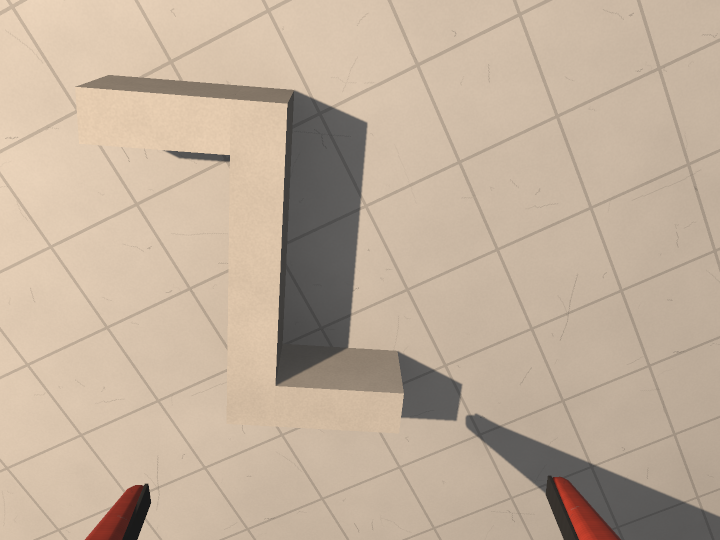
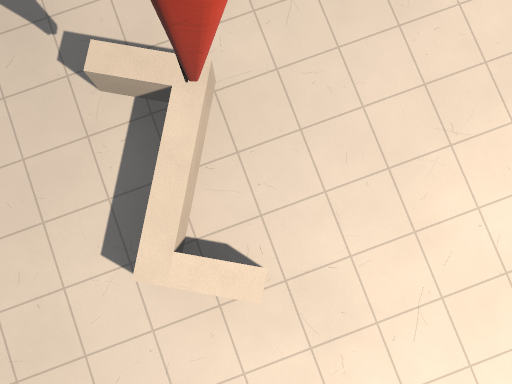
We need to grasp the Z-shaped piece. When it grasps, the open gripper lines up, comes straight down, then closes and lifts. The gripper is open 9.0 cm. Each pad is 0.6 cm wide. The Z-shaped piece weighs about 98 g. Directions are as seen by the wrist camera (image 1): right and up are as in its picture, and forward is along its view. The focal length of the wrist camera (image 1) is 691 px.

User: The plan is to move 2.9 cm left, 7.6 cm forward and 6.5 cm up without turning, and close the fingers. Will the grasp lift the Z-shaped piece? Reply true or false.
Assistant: true
